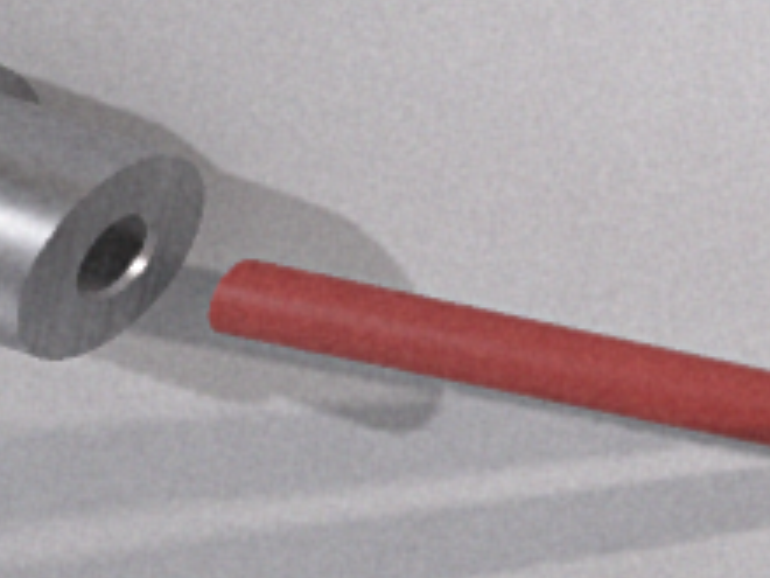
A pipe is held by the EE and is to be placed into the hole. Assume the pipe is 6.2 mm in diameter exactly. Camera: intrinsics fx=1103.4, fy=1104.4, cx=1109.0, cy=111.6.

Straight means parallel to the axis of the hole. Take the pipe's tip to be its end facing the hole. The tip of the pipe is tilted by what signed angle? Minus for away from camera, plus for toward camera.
-3°
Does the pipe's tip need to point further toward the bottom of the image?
No
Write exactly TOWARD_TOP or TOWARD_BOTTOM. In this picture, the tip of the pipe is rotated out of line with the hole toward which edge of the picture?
TOWARD_BOTTOM
